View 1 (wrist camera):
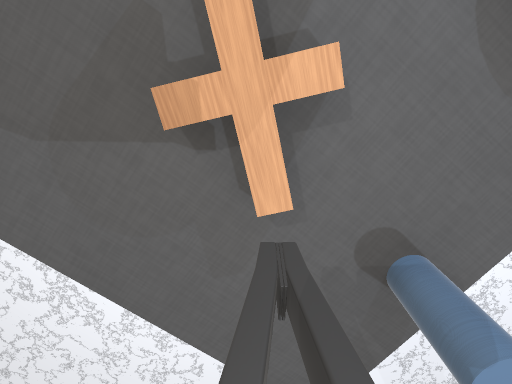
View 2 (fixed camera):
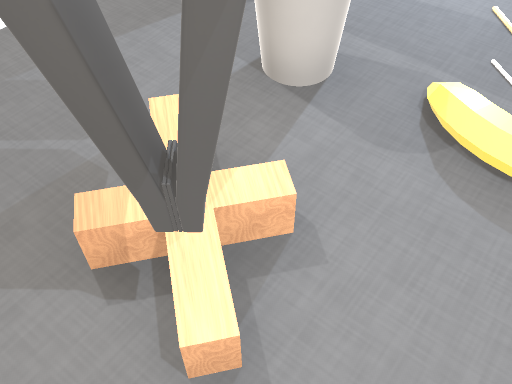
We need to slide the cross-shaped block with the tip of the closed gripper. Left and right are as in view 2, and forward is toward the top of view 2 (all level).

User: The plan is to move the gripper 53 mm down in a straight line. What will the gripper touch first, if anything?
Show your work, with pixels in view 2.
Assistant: Path of the gripper's tip: (181, 210) to (197, 296)
Height above the table: 104 mm to 51 mm
Nothing is in the way.
Answer: Nothing
